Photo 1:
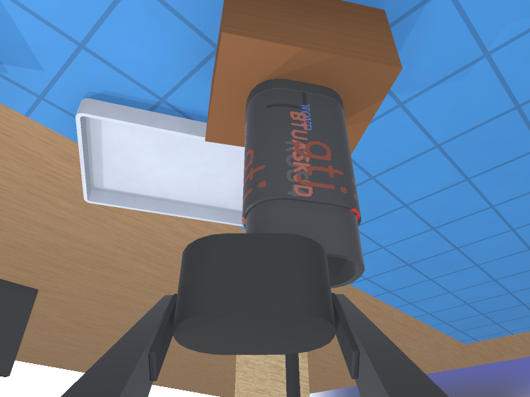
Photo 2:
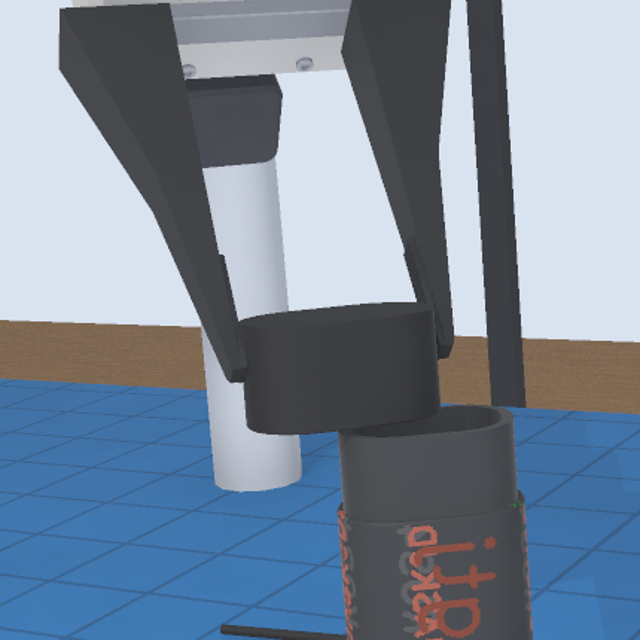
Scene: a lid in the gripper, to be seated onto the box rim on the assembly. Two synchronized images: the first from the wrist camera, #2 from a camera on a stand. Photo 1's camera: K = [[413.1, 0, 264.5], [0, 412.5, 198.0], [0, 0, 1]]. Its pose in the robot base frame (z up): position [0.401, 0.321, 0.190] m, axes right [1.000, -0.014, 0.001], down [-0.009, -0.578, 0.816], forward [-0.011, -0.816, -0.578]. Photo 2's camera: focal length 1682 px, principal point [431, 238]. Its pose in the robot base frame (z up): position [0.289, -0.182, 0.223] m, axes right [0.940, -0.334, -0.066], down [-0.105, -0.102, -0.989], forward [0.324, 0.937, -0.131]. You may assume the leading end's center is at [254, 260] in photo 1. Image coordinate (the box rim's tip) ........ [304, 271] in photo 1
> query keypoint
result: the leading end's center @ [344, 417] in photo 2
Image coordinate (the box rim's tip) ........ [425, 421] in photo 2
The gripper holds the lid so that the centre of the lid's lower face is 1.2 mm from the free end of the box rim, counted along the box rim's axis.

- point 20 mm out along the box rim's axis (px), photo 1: [307, 328]
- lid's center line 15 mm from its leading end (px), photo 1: [254, 303]
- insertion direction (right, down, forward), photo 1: [0.00, -0.82, 0.58]
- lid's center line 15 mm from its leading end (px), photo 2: [339, 355]
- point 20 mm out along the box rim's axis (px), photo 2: [419, 338]
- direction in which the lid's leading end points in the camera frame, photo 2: [0.07, 0.99, 0.07]
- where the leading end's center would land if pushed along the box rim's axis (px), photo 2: [344, 422]
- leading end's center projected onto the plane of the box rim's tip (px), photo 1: [254, 257]

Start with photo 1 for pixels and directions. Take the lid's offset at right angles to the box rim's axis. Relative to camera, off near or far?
Near

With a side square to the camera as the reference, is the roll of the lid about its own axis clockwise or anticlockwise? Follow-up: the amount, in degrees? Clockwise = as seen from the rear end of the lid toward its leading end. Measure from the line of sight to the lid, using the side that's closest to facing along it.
0.0 degrees

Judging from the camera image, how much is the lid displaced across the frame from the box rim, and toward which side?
16.7 mm toward the left

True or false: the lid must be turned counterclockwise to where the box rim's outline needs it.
False

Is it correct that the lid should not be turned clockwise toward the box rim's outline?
No

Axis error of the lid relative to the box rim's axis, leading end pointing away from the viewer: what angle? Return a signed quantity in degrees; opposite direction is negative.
3.2

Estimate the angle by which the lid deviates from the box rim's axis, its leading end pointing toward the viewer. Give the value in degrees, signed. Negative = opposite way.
-3.2
